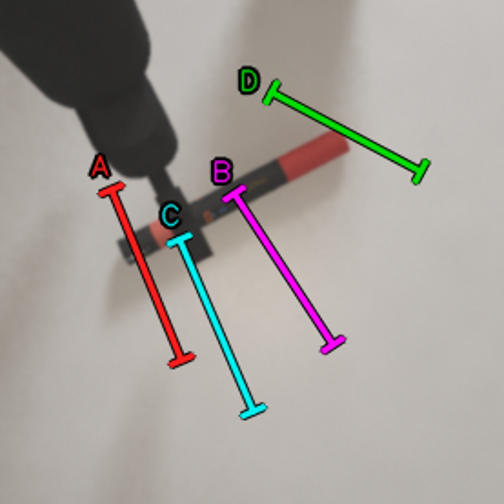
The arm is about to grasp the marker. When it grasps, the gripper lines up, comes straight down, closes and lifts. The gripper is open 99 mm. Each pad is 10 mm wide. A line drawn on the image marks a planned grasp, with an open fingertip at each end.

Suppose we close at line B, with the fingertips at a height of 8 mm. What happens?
A finger hits the marker on the way in.
